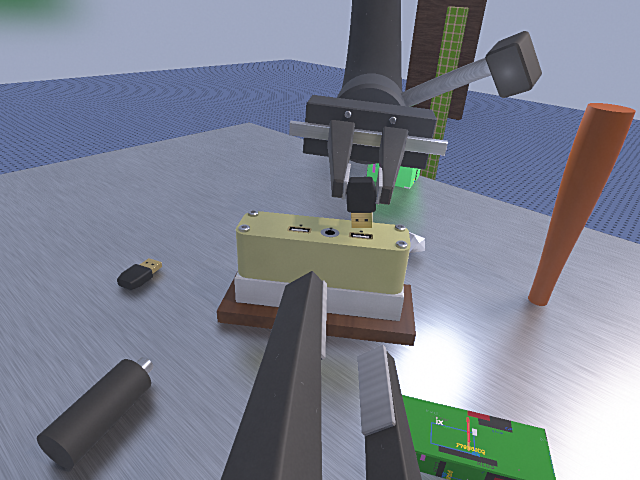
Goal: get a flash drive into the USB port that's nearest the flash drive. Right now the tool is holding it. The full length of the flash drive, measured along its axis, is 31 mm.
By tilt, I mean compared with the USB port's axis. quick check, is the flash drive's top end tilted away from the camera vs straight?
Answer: no
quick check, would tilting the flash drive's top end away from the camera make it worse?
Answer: no
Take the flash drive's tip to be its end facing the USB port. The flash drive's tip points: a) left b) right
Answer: b
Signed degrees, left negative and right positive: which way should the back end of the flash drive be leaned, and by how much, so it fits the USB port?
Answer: +6°
